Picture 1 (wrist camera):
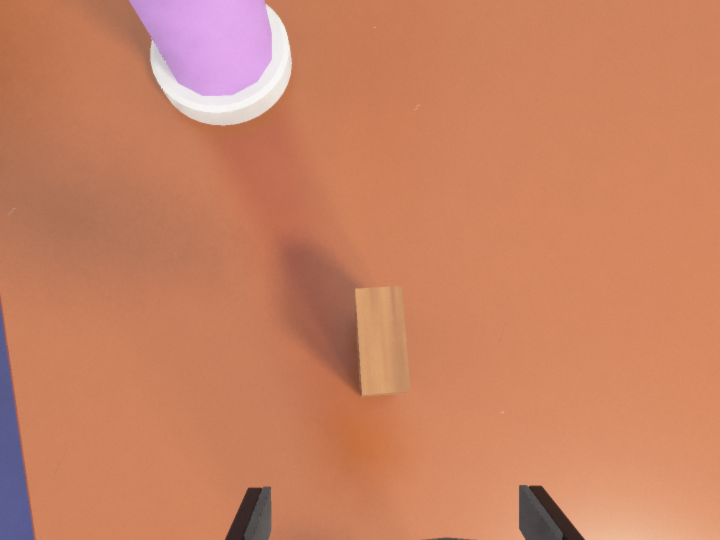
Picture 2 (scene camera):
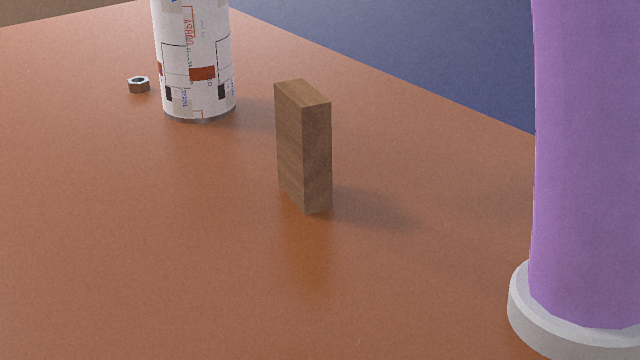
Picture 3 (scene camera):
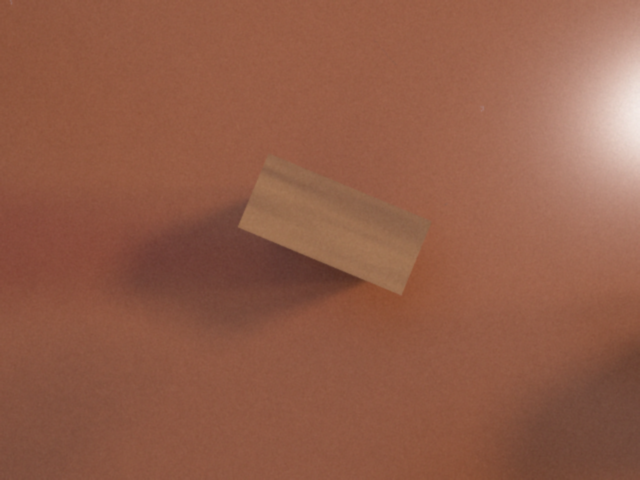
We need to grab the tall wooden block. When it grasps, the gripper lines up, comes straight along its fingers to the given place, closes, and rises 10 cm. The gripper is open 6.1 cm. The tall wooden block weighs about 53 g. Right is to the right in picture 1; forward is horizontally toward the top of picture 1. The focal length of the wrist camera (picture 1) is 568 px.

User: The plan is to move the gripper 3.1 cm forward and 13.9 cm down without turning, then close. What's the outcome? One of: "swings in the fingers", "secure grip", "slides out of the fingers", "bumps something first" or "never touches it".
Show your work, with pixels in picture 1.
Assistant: Open fingertips: [313, 390] and [436, 390]
Their height above the table: 5.6 cm
Way in: clear.
The fingers overlap it by 2.6 cm from their tips.
Width at the pads: 2.2 cm
Once gripped, the pads press on it head-on.
Weight: about 53 g
Center of mass: [378, 347]
The pads can hold that.
Answer: secure grip

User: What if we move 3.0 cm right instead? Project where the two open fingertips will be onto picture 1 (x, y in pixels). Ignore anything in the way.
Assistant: [391, 507] and [637, 506]

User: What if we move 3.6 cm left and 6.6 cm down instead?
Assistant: [196, 475] and [366, 474]

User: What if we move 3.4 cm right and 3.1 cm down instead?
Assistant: [399, 489] and [602, 488]

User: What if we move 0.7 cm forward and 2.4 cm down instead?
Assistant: [284, 466] and [493, 465]

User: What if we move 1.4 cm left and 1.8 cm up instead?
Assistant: [195, 523] and [477, 521]

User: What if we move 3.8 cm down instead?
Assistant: [288, 486] and [484, 484]

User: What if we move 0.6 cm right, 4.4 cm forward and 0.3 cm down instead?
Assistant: [301, 330] and [527, 329]
